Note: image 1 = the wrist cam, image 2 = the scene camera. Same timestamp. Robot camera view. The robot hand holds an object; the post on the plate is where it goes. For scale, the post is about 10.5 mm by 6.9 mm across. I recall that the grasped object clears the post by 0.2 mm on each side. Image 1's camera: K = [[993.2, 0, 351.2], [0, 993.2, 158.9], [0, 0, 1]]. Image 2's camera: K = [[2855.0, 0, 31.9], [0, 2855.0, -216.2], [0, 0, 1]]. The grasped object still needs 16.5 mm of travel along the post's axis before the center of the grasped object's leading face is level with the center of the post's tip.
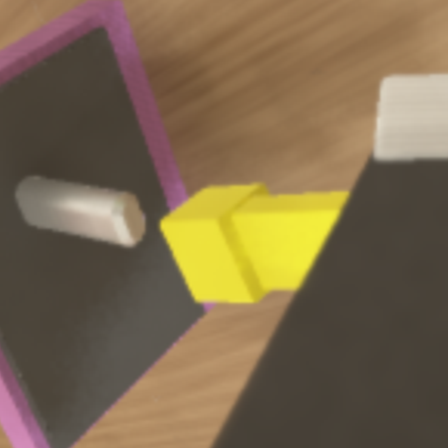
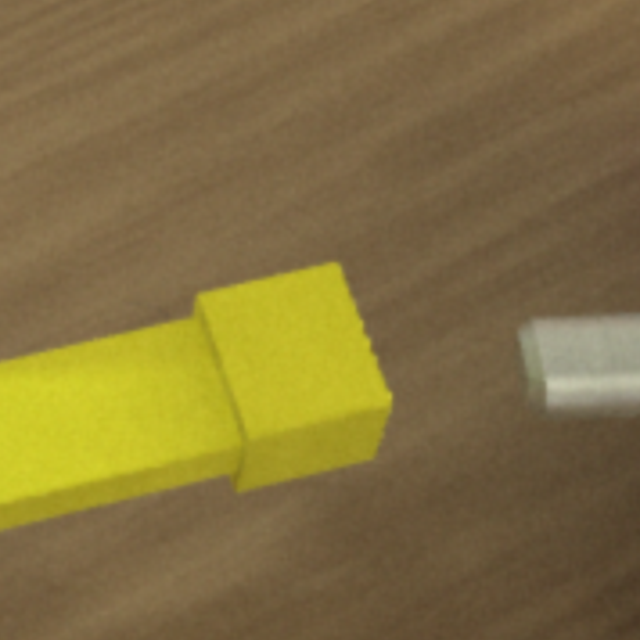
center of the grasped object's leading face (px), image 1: (201, 243)
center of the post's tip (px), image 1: (134, 220)
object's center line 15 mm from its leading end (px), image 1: (260, 242)
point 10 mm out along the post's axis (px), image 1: (173, 228)
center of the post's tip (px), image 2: (521, 370)
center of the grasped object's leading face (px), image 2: (356, 359)
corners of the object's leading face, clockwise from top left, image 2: (337, 258), (394, 403), (375, 461), (321, 319)
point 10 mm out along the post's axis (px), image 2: (422, 374)
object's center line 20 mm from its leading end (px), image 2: (167, 405)
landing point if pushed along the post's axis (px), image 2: (519, 351)
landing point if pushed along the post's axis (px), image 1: (135, 230)

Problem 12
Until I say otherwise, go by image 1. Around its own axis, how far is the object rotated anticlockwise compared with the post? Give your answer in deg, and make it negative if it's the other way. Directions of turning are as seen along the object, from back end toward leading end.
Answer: -3

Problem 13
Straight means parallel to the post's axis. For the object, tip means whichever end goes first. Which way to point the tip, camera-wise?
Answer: Toward the camera.

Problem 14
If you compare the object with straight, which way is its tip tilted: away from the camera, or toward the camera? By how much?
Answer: Away from the camera, 9 degrees

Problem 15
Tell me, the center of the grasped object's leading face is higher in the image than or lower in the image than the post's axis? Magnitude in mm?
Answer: 1.7 mm lower

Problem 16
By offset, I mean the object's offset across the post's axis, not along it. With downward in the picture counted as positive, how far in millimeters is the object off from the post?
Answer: +1.7 mm

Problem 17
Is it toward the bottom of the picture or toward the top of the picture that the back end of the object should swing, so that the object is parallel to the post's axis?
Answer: down
